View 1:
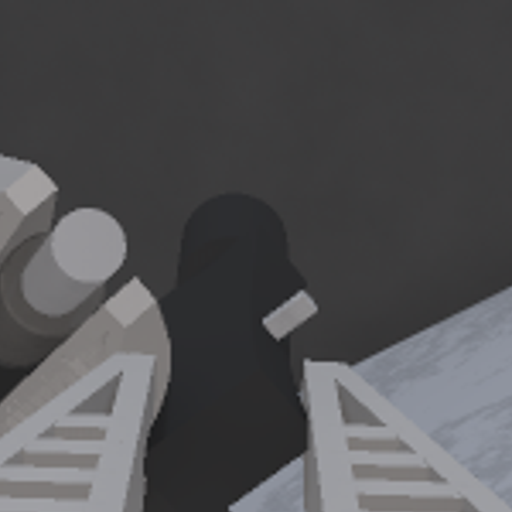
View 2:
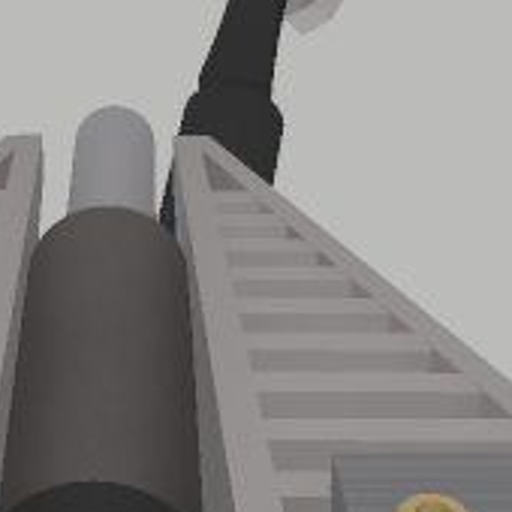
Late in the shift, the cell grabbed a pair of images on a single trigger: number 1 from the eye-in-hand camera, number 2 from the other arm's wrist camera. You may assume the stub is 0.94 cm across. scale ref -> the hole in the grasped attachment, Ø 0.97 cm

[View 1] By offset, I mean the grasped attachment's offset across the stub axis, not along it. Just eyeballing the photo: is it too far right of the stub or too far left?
It's too far right.
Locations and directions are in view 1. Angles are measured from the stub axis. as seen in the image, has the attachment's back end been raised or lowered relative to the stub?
it's been lowered.
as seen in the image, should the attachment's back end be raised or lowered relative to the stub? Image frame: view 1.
it should be raised.
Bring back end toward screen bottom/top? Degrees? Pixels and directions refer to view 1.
Toward screen top, 26°
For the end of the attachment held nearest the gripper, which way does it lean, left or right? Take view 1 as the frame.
left
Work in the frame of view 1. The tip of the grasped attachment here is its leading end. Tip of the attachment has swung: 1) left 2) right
2
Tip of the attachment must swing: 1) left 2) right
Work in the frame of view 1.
1
